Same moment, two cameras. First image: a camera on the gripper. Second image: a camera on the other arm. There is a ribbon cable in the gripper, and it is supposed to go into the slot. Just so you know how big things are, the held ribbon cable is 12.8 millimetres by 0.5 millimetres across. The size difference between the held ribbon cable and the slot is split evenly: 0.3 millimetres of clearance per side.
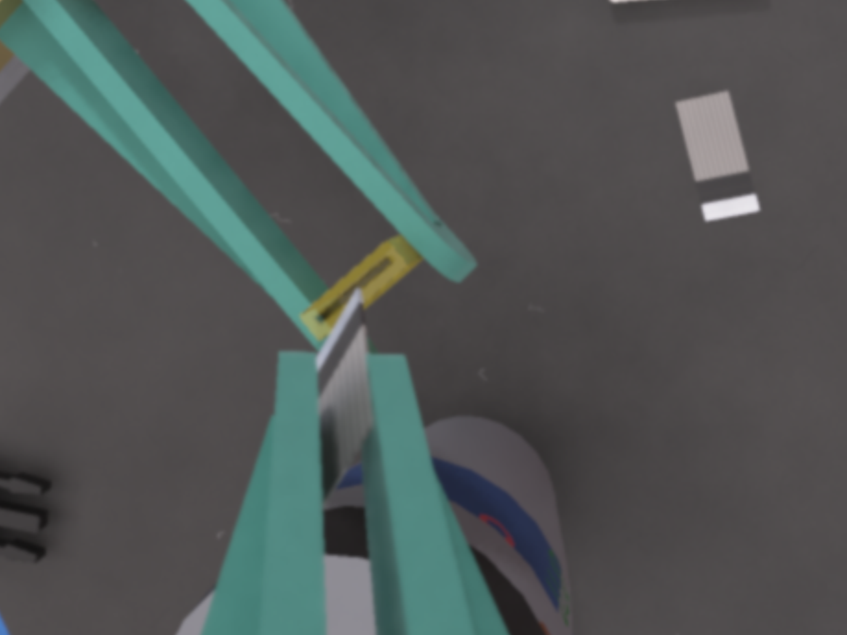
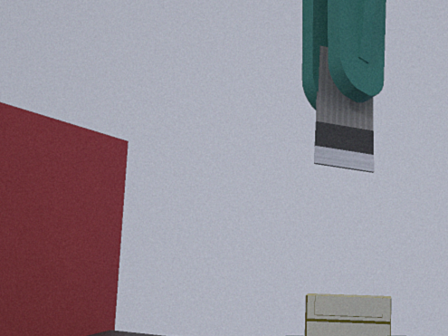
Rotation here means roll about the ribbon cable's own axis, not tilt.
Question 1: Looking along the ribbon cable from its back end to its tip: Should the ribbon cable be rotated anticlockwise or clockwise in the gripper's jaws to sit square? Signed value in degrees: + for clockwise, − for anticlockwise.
-27

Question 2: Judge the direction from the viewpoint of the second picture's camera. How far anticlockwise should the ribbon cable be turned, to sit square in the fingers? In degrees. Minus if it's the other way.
-27

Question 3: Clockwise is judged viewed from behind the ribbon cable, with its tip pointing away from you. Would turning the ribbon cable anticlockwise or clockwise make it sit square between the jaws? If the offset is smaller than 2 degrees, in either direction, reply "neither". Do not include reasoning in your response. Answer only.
Anticlockwise

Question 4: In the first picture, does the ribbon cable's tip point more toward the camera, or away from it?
Away
